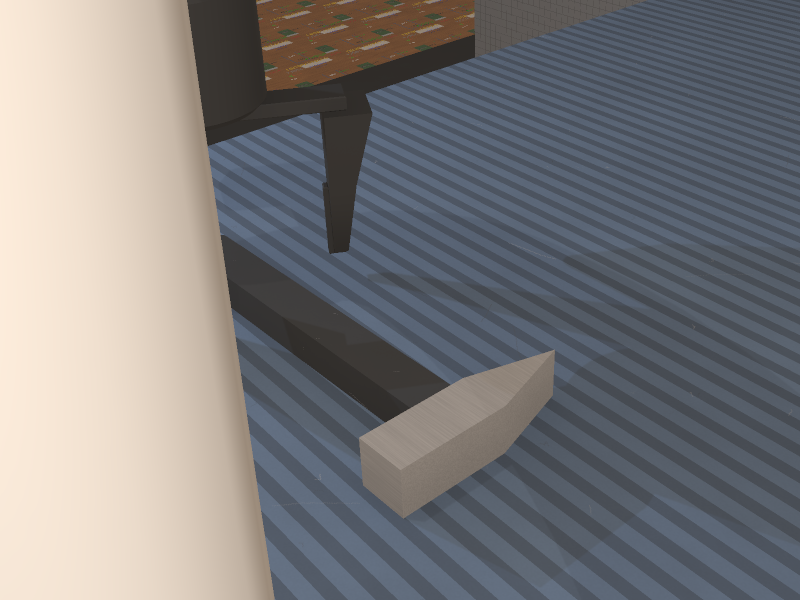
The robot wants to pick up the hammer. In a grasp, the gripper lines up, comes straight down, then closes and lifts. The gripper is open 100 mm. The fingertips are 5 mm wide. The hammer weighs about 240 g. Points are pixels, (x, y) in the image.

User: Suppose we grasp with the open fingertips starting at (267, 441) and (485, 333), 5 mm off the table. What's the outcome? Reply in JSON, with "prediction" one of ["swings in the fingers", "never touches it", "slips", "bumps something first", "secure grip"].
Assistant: {"prediction": "secure grip"}
